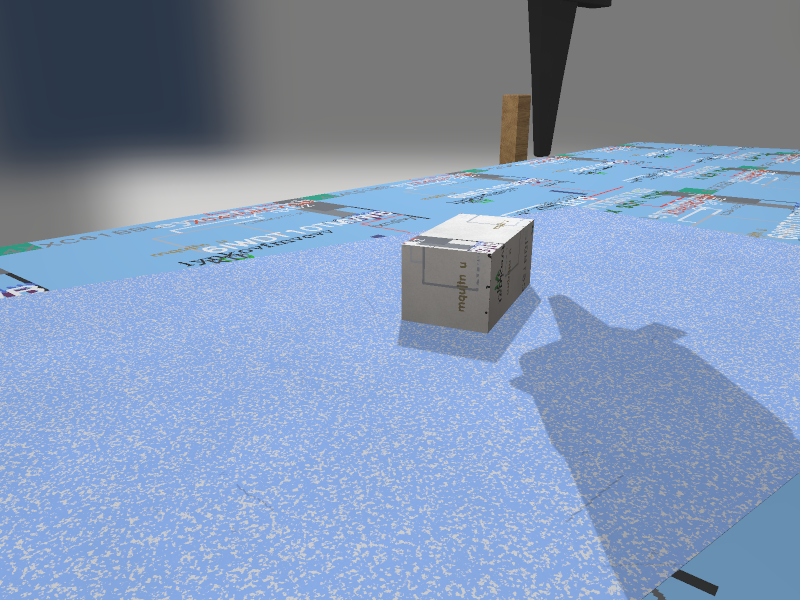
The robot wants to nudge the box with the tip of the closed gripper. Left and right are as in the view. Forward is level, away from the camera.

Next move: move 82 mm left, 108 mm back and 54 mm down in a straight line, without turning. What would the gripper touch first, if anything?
The box
